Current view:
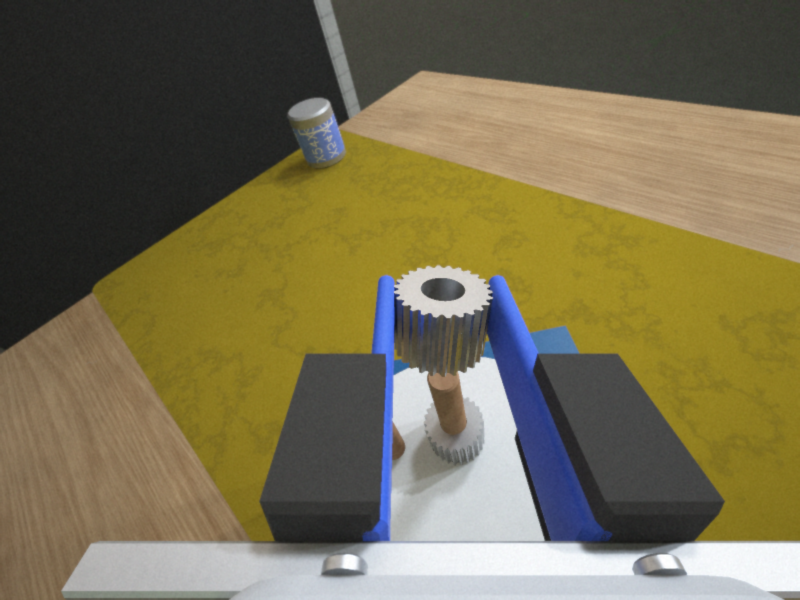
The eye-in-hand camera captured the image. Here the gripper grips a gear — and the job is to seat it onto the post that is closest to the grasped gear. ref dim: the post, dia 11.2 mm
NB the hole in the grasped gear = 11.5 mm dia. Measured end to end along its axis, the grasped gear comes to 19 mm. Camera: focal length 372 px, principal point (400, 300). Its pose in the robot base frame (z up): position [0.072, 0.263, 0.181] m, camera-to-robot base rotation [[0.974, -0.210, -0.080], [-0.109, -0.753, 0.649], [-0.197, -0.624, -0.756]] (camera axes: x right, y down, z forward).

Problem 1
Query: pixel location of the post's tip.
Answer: (442, 376)
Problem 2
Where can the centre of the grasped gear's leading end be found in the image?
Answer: (438, 344)
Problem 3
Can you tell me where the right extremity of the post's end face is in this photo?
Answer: (456, 373)
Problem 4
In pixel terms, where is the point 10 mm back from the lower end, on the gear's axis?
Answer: (440, 316)
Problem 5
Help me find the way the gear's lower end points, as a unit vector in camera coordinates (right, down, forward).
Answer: [0.00, 0.83, 0.55]
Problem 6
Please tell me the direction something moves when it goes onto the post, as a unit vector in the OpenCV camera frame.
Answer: [0.20, 0.62, 0.76]
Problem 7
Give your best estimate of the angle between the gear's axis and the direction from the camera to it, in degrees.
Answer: 50
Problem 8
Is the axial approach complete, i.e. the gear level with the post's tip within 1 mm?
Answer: no
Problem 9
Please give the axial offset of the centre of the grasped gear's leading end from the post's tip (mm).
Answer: 25.2
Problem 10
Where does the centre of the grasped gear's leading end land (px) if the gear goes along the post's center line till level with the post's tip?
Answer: (447, 384)
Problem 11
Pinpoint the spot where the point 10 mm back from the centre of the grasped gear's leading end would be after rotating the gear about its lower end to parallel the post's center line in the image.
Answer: (434, 324)
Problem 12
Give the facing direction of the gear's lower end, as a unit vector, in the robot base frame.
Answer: [-0.22, -0.27, -0.94]
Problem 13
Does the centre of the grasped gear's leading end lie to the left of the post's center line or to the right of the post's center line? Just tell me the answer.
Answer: right
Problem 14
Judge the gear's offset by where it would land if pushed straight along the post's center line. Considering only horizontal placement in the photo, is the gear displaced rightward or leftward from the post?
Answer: It's displaced rightward.
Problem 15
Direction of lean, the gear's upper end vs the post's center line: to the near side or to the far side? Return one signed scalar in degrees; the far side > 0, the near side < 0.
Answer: +16
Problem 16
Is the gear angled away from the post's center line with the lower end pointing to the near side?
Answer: yes
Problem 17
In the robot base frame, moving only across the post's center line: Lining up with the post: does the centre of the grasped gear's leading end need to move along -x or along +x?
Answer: -x
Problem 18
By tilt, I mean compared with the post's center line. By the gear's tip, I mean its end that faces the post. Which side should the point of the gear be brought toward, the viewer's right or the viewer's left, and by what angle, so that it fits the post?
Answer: The viewer's right, 13°
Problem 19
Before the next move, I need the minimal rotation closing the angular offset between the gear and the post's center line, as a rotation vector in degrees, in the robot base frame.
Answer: [16, -13, 0]
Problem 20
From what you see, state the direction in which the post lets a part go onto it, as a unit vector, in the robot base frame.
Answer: [0.00, 0.00, -1.00]
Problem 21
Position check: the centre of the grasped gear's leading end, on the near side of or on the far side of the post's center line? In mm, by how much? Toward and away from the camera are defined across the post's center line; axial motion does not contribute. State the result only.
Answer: 3.2 mm to the near side
